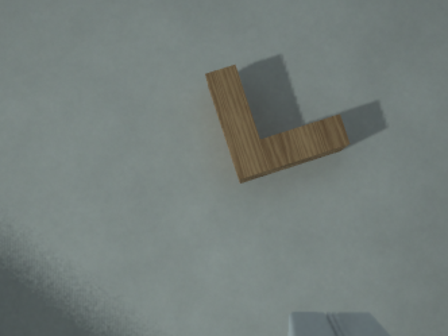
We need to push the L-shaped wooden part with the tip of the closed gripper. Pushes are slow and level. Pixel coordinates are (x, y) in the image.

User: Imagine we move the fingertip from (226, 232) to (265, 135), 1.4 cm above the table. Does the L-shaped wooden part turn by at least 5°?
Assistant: Yes.
